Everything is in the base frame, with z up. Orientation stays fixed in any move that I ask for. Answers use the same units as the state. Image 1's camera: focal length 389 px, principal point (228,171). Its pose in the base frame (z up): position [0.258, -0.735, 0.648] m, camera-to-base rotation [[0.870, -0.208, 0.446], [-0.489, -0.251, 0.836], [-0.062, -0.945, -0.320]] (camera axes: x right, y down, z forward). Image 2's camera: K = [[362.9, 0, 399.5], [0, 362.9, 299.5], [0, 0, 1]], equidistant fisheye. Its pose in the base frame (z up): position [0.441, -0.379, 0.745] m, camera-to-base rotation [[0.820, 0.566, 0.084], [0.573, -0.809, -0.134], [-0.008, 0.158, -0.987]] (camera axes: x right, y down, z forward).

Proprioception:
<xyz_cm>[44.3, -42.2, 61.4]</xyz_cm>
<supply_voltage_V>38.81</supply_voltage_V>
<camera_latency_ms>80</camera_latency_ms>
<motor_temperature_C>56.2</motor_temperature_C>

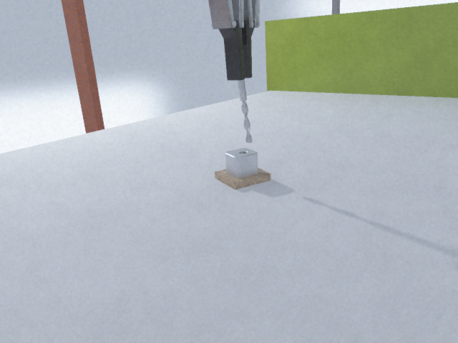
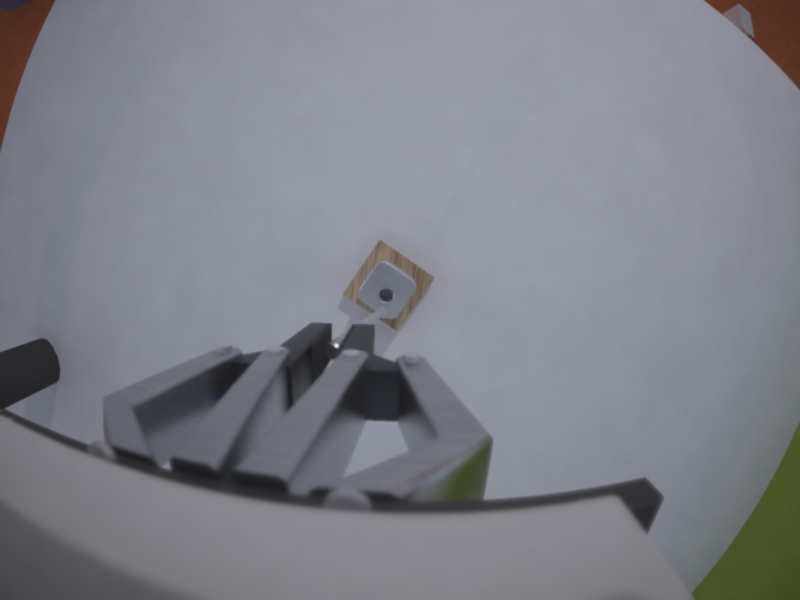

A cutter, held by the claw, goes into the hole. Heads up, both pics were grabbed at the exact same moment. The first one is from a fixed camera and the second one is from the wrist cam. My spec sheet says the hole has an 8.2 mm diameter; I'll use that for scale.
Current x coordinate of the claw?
44.3
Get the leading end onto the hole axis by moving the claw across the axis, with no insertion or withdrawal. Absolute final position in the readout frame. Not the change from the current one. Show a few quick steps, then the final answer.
Now at [44.3, -42.2, 61.4]
Move by [-0.3, 0.7, 0.0]
x: 44.3 - 0.3 = 44.0
y: -42.2 + 0.7 = -41.5
z: 61.4 + 0.0 = 61.4
Answer: [44.0, -41.5, 61.4]
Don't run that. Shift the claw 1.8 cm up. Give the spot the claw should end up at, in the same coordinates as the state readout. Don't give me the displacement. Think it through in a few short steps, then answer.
Now at [44.3, -42.2, 61.4]
Move by [0.0, 0.0, 1.8]
x: 44.3 + 0.0 = 44.3
y: -42.2 + 0.0 = -42.2
z: 61.4 + 1.8 = 63.2
Answer: [44.3, -42.2, 63.2]
